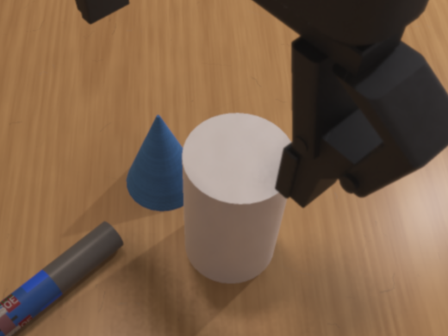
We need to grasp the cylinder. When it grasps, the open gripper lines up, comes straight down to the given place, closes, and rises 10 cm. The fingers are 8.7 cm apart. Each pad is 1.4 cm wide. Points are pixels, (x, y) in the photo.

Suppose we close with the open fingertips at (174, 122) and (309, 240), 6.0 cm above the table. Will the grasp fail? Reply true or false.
false
